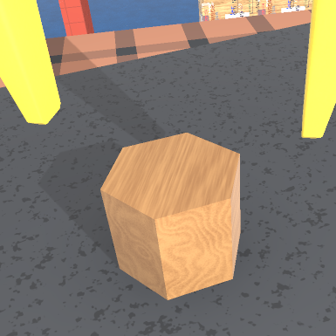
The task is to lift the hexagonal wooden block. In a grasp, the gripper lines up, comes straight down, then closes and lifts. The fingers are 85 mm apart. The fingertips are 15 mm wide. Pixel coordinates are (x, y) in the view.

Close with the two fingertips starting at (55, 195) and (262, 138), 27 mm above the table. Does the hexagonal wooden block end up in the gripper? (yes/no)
no
